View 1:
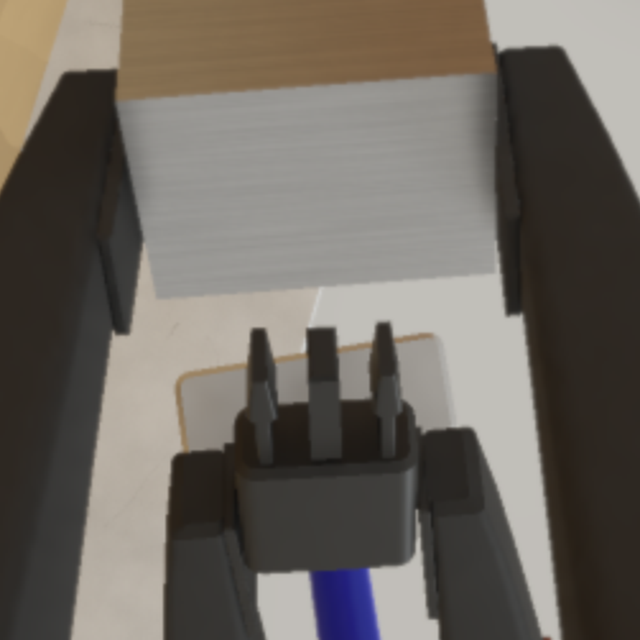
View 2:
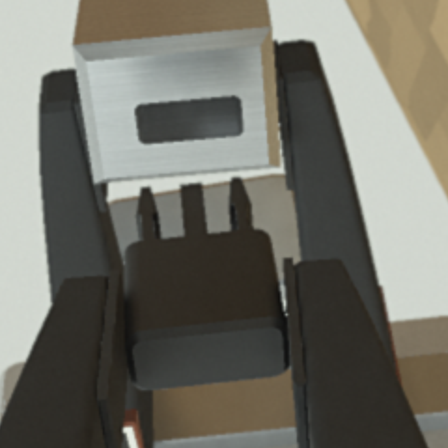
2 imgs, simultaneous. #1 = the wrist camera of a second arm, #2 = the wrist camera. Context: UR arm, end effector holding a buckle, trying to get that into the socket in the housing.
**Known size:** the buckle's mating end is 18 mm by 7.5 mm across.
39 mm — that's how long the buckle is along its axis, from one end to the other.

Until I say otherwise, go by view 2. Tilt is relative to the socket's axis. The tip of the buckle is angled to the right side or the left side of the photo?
It is angled to the left side.
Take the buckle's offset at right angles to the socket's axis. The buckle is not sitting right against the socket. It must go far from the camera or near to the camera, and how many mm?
Near to the camera, by 2.6 mm.
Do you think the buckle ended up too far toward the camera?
No
